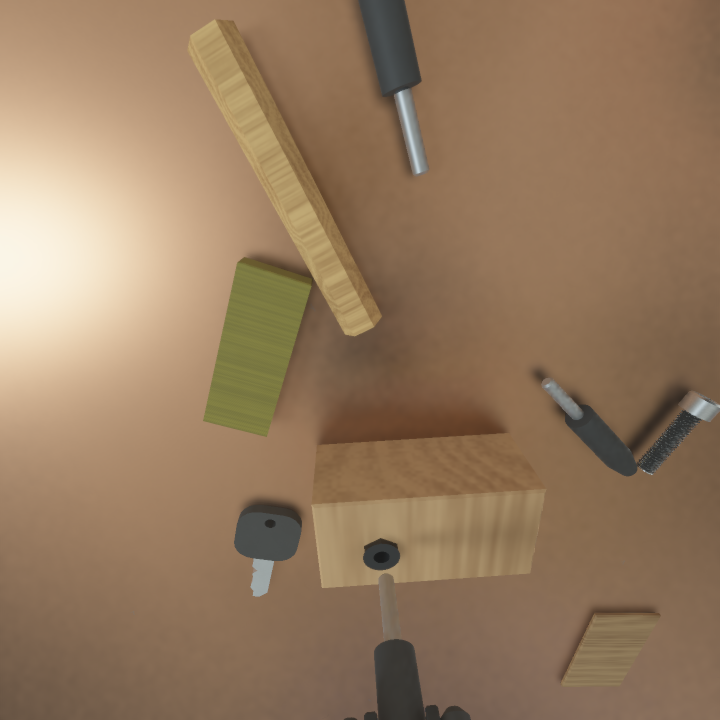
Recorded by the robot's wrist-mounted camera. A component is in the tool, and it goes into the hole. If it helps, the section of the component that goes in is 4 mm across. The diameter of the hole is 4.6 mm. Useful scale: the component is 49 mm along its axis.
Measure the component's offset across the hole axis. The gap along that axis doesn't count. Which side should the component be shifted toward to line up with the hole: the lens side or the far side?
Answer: the far side
